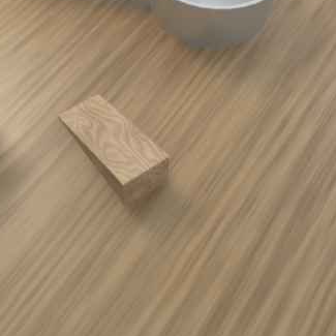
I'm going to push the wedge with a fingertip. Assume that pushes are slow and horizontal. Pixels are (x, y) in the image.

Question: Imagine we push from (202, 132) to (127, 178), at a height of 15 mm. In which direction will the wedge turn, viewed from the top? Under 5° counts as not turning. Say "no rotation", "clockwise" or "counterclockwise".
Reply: clockwise
